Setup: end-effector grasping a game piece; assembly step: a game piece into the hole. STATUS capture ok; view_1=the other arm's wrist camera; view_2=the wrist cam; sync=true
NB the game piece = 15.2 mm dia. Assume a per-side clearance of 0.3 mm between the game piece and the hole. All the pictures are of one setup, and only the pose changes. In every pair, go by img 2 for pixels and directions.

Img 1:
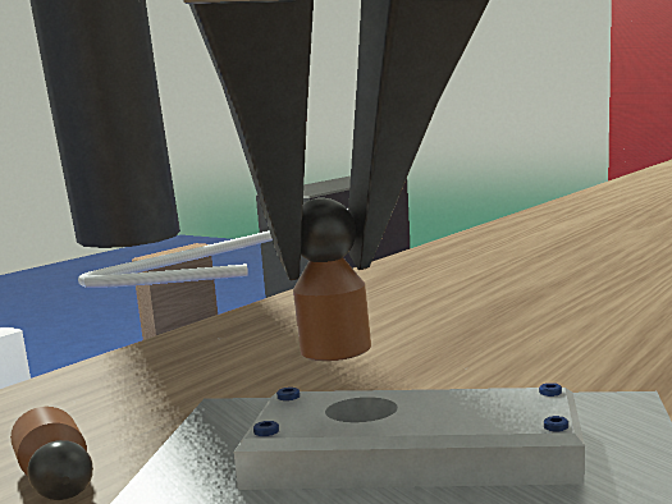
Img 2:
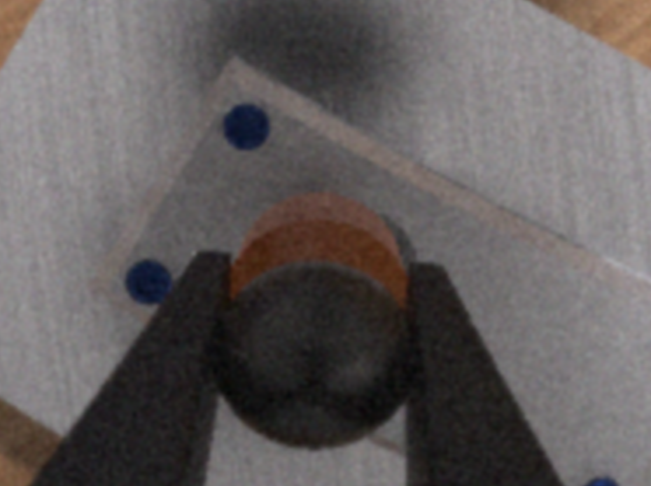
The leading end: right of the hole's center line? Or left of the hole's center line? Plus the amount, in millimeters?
3 mm left
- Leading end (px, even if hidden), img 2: [319, 266]

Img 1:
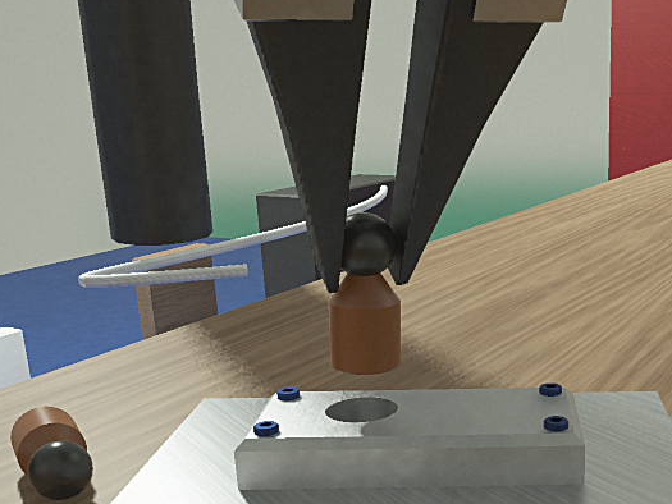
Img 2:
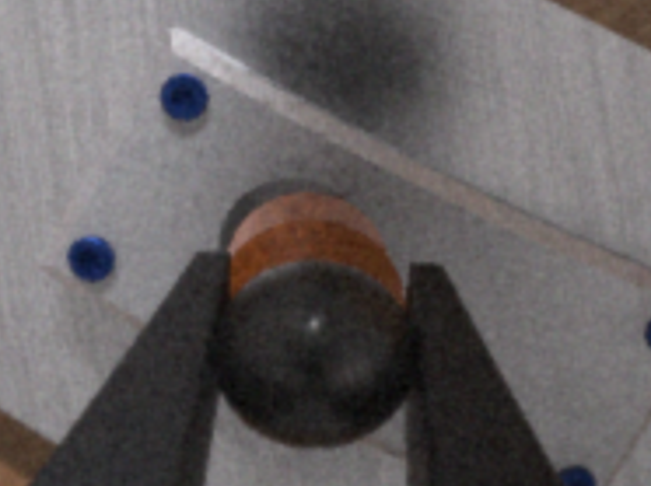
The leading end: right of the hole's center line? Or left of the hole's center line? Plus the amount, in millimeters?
2 mm right
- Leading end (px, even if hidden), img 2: [307, 267]

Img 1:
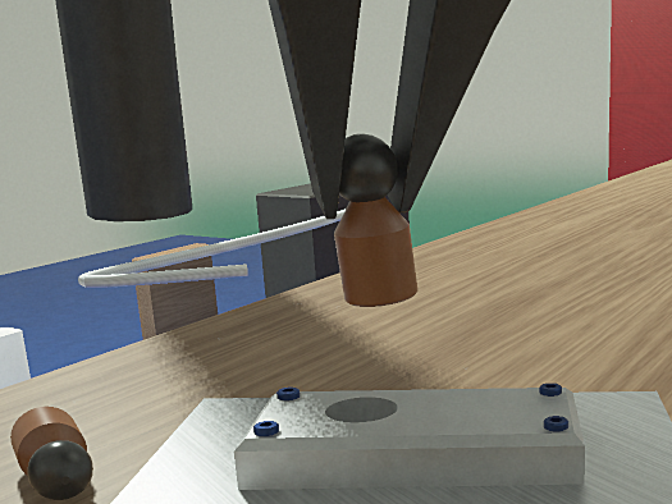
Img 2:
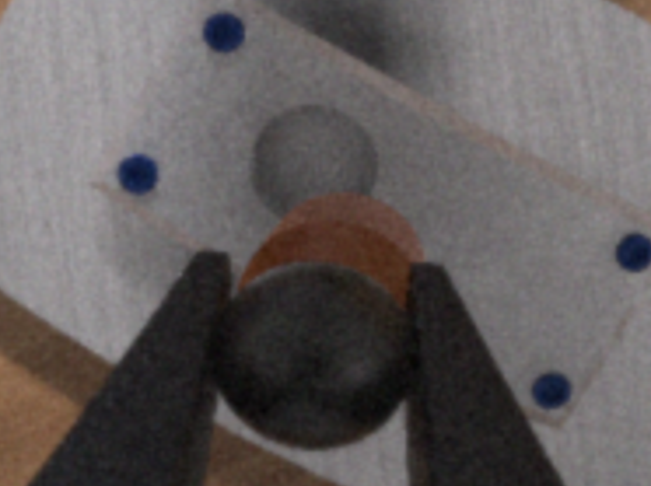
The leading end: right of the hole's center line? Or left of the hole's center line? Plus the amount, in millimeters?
4 mm right
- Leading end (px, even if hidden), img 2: [344, 267]
